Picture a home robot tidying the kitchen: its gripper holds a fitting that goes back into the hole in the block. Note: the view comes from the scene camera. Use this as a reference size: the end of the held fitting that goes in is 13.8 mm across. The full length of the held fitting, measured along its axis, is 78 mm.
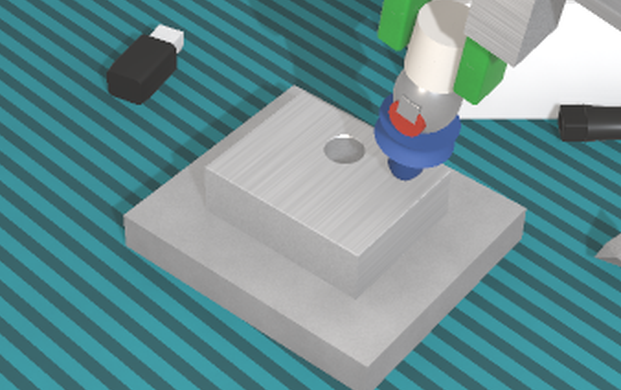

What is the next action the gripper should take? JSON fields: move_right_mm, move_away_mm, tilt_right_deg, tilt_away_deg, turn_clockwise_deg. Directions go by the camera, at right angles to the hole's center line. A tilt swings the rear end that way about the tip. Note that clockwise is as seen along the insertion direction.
{"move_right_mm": -23.0, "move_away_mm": 13.4, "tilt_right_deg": -9, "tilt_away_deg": 6, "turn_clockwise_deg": 0}
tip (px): [403, 170]
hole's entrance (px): [344, 149]
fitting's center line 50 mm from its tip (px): [432, 80]
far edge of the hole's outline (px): [345, 136]
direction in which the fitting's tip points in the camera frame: [-0.19, 0.66, 0.72]
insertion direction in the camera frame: [-0.04, 0.76, 0.65]
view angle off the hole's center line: 48.1°
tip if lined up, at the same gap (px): [344, 143]
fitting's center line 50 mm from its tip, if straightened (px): [411, 67]
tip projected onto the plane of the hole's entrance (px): [402, 176]
